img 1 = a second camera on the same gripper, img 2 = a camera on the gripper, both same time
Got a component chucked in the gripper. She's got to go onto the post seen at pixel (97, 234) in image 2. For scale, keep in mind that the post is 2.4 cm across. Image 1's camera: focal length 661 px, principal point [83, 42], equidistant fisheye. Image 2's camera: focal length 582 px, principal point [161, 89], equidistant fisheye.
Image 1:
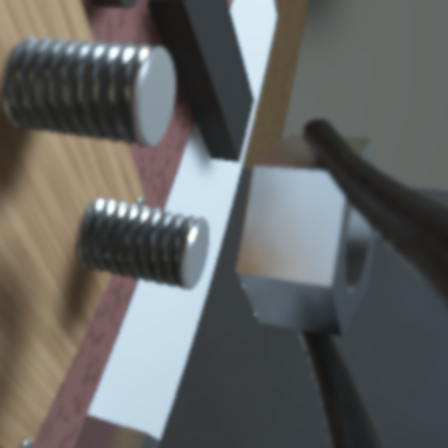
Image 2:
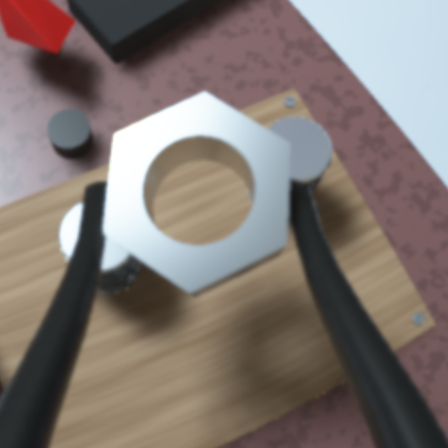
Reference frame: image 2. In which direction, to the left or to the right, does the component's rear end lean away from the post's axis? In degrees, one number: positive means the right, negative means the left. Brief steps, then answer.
Leading end at [202, 207]
20 mm back along its center line: [198, 189]
If it were straight, that would be at [208, 177]
The difference has a component of 11.7 px to the left
At about 4.67 px/mm, that's 11.7 / 4.67 = 2.5 mm
Its rear end leans asin(2.5 / 20) = 7° that way, so its leading end points to the right
Answer: -7
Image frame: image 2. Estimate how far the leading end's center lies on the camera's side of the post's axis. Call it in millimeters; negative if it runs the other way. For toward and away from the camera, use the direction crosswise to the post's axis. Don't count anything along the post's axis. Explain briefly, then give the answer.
Image 2: leading end at [202, 207], post at [97, 234]
Image 1: leading end at [274, 227], post at [158, 97]
Let g be the gap along the axis, d the offset away from image 2's camera, and s the offset to the right in image 2
s ≈ 28.4 mm
In image 2 it looks -2.5 mm out along the axis: 0.3 g + 0.92 d - 0.26 s = -2.5
In image 1 it looks 30.3 mm out along the axis: 0.93 g + 0.32 d + 0.17 s = 30.3
Solving: g = 28.8 mm, d = -4.1 mm
Answer: 4.1
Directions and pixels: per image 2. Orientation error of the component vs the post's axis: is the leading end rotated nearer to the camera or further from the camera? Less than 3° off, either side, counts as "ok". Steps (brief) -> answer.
If it were straight, the component would be seen about 20° from end-on
It's seen about 12° from end-on
Its rear end leans 20 - 12 = 8° nearer to the camera, so its leading end points further from the camera
Answer: further
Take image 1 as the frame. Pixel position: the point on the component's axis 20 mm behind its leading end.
[357, 236]
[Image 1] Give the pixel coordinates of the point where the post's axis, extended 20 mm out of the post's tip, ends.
[242, 106]
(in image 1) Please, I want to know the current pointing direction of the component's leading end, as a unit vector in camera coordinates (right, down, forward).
[-0.80, 0.01, 0.60]
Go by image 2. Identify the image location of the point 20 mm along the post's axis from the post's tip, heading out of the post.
[90, 212]
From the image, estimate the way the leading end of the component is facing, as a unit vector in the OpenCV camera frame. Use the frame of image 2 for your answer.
[0.11, 0.39, 0.91]
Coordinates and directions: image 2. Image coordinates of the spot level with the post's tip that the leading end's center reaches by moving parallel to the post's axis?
[196, 240]
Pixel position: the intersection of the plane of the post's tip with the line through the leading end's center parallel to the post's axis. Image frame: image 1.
[159, 209]
